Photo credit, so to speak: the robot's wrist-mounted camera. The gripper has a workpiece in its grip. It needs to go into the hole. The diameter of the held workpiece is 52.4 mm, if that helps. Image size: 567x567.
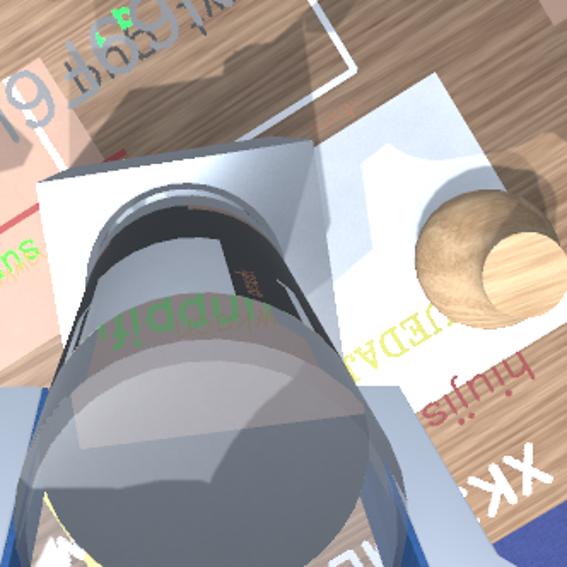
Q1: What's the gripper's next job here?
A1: Tilt the workpiece's rear end 5.3° toward the top of the picture, pivoting on its leading end. Shift the workpiece 1.5 mm toward the bottom of the picture. Then guide it straight in.
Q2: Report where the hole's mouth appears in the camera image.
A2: [186, 283]
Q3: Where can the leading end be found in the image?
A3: [187, 288]
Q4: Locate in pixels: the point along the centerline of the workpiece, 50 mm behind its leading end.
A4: [195, 368]
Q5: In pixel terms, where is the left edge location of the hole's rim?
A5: [92, 283]
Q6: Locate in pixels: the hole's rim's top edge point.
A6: [186, 190]
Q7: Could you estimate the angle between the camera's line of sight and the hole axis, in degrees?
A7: 13.1°
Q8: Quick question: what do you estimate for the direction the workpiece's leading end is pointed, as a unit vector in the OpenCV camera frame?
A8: [0.01, -0.16, 0.99]
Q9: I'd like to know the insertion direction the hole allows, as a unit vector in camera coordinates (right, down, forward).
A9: [0.00, -0.07, 1.00]
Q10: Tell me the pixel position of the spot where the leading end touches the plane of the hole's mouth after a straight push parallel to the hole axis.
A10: [186, 278]
